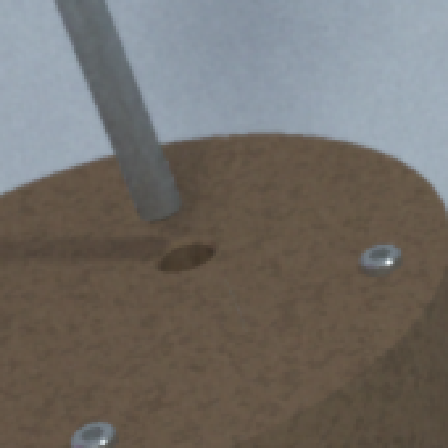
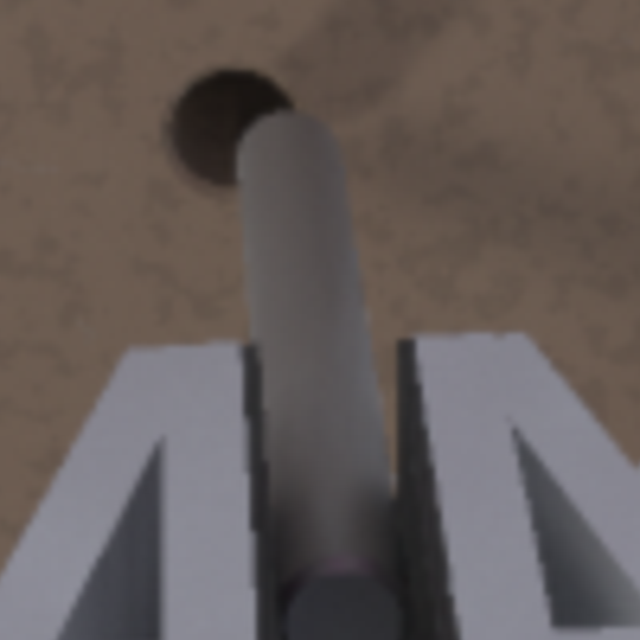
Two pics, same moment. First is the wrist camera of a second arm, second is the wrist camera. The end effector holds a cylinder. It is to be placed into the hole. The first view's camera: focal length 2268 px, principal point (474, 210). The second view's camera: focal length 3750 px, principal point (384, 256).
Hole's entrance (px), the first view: (185, 254)
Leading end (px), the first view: (161, 212)
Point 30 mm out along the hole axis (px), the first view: (115, 24)
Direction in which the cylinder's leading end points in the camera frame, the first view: [0.26, 0.83, 0.49]
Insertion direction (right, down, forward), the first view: [0.20, 0.86, 0.47]
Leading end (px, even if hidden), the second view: (289, 157)
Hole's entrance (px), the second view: (235, 133)
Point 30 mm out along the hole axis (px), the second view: (251, 393)
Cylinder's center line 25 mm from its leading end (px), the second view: (310, 343)
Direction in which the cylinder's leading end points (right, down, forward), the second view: [-0.06, -0.35, 0.93]
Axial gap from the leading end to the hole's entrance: 0.5 cm
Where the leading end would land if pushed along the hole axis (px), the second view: (285, 119)
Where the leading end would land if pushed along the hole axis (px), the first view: (172, 248)
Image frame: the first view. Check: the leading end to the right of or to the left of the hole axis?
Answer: Left
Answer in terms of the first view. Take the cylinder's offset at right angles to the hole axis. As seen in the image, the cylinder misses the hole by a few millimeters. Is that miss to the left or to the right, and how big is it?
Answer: To the left, 1 mm
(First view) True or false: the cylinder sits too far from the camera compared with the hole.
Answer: True
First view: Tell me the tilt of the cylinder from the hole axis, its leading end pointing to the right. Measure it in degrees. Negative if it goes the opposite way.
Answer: 4
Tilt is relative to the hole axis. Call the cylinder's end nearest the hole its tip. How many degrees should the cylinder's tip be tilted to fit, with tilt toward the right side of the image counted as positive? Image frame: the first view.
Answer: -4°
